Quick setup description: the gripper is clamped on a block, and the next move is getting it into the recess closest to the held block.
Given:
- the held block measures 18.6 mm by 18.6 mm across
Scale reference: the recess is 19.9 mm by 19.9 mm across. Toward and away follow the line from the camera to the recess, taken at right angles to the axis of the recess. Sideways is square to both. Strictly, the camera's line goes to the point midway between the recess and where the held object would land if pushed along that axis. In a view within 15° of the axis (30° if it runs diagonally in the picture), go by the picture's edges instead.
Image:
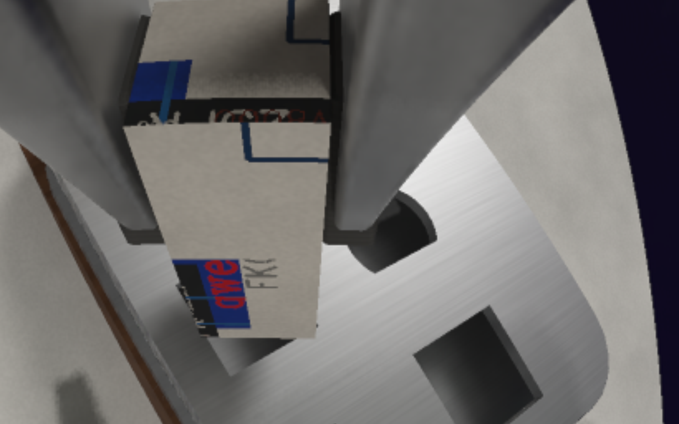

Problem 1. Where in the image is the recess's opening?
(247,305)
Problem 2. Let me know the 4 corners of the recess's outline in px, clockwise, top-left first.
(175,284), (264,240), (318,326), (230,376)
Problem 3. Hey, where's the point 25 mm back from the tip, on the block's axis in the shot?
(250,202)
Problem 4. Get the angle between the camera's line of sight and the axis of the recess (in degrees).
22°
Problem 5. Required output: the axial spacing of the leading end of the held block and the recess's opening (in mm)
12.1 mm
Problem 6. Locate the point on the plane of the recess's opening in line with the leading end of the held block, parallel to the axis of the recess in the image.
(246,309)
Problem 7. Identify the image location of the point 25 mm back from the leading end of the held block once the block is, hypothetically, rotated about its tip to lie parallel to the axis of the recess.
(301,220)
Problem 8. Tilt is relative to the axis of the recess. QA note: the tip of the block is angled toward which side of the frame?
Right
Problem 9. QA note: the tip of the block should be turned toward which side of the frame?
Left
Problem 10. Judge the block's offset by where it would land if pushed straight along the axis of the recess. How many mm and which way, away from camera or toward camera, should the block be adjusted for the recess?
0.8 mm away from the camera.
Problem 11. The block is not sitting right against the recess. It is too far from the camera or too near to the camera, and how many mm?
Too near to the camera, by 0.8 mm.
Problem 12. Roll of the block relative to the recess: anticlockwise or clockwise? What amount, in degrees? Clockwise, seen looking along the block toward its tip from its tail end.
clockwise, 35°
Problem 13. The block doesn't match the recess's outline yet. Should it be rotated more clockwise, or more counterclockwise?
It should be rotated more counterclockwise.
